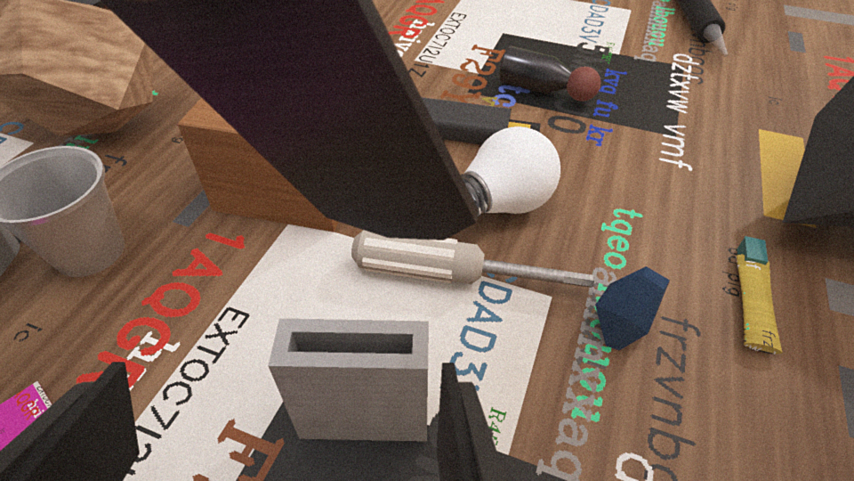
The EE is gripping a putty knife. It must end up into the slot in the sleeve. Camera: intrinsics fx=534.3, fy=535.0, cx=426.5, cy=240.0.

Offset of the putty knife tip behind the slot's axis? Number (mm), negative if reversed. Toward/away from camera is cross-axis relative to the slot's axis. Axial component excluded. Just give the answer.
-7.7
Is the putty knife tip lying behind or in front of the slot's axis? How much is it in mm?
7.7 mm in front
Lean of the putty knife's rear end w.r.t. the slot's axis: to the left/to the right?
left
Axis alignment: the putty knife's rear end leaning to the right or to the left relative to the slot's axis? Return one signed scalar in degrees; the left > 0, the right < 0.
21
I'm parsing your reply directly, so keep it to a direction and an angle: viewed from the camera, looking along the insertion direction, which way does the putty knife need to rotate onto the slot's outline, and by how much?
counterclockwise 13°
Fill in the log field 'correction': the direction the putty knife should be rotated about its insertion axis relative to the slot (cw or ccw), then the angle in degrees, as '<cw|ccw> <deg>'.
ccw 13
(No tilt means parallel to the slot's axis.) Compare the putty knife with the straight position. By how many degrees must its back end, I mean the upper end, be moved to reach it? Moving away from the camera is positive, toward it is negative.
+13°
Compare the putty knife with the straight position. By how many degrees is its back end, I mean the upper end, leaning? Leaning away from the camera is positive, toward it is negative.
-13°
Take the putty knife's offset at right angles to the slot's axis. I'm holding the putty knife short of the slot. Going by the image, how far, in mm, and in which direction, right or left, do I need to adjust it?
14.6 mm, left
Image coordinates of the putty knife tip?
(415, 236)
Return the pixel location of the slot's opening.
(351, 342)
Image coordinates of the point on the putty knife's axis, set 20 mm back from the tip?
(366, 173)
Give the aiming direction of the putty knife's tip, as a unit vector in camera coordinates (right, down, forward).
[0.32, 0.43, 0.85]
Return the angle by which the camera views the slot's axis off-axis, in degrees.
32
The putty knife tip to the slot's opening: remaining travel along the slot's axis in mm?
42.7 mm
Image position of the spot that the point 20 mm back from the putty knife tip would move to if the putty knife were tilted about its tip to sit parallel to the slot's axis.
(414, 139)
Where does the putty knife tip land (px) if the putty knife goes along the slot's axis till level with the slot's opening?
(417, 363)
